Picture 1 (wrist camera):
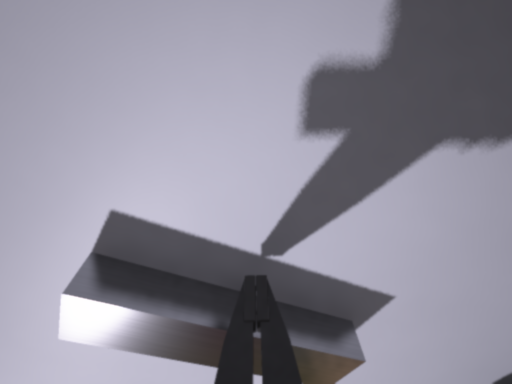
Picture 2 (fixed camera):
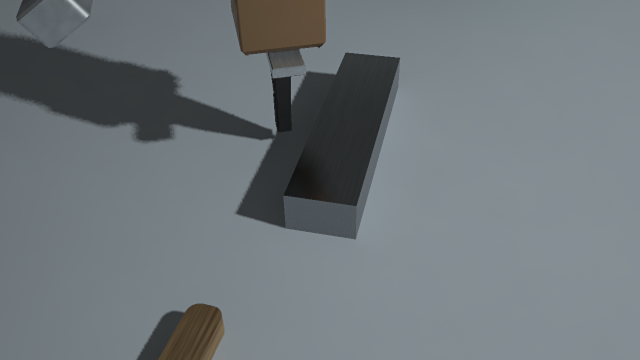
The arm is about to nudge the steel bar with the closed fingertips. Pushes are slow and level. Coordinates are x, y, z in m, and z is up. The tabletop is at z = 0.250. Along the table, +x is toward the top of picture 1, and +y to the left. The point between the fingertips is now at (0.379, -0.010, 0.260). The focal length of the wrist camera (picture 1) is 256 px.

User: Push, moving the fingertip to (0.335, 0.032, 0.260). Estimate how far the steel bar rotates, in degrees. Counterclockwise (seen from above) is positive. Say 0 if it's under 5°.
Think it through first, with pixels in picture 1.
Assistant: The push goes from (255, 280) to (186, 329).
In picture 1, it goes mostly left.
The center of mass is at (224, 328).
The push's line passes above the center of mass.
Pushing left, above the center of mass, turns it counterclockwise.
Answer: 27
